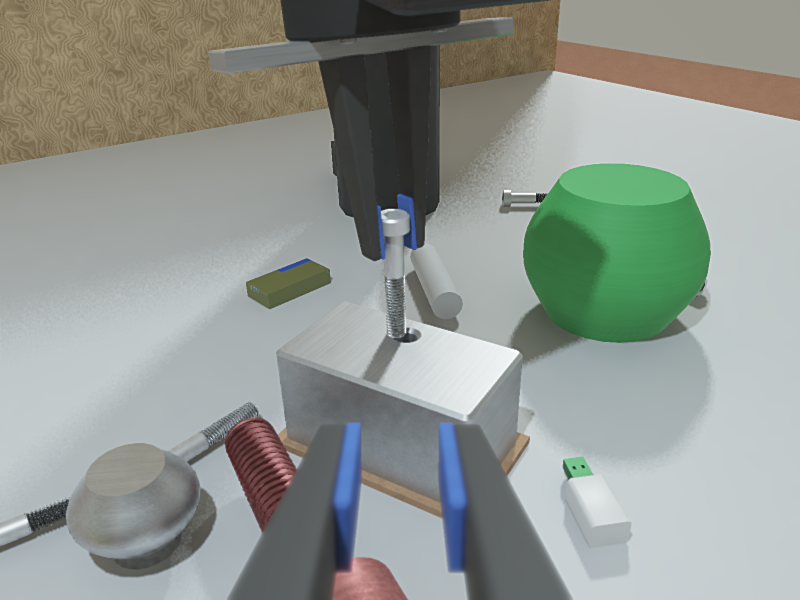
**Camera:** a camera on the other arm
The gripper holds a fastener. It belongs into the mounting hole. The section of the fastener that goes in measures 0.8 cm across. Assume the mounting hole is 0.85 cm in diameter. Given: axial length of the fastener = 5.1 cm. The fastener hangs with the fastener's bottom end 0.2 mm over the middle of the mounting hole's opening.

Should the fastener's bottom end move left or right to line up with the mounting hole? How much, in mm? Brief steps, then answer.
Leading end at [396, 333], mounting hole at [406, 335]
Gap along the axis ≈ 0.2 mm
Pushed straight in, it lands at [396, 333]
Its miss has a component of 10.5 px left
Scale that way ≈ 2.49 px/mm
Offset = 10.5 / 2.49 = 4.2 mm
=> 4.2 mm right
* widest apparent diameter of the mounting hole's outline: 21 px
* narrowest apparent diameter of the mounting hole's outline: 11 px
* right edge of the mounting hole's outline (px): [417, 334]
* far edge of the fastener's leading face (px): [396, 328]
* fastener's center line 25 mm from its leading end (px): [394, 278]
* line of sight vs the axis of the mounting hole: 58°
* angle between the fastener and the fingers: 6°
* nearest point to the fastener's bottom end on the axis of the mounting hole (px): [406, 334]
